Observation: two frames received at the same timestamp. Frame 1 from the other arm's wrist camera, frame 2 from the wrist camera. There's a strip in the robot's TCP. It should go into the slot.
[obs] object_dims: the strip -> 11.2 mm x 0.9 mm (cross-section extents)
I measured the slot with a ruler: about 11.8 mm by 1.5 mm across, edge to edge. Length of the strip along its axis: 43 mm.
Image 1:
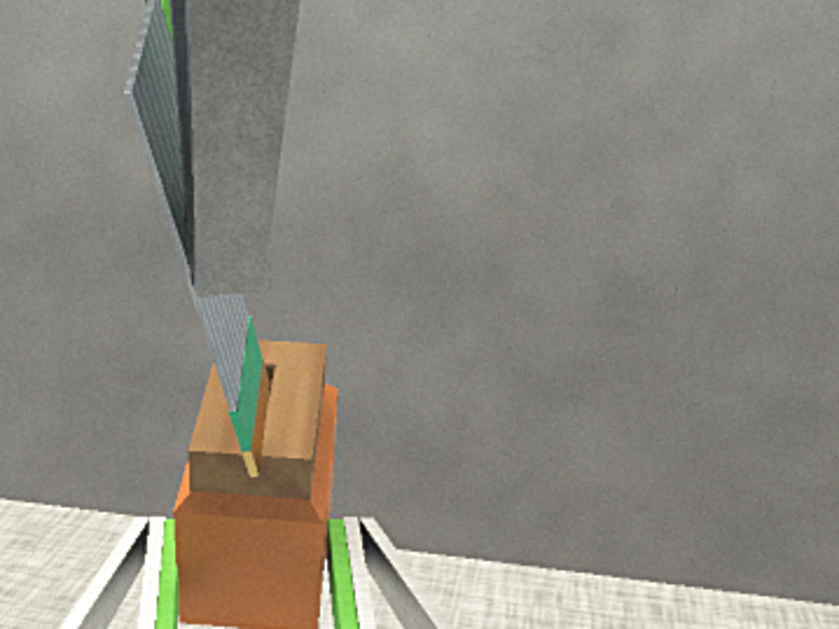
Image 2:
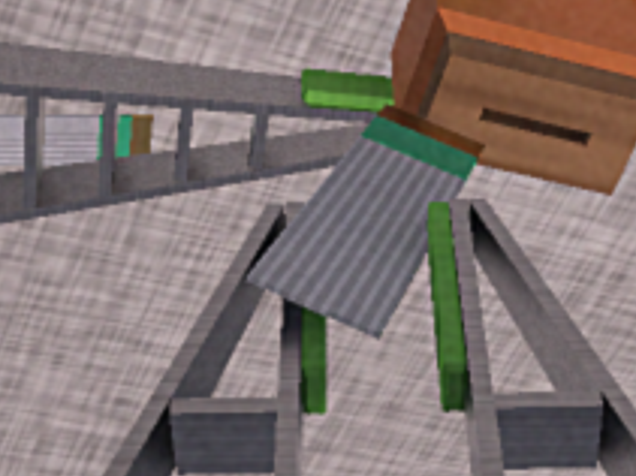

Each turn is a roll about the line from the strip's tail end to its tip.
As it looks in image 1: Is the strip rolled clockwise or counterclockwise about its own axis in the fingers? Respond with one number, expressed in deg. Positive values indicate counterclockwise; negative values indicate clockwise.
-20
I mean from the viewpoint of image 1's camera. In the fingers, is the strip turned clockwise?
Yes
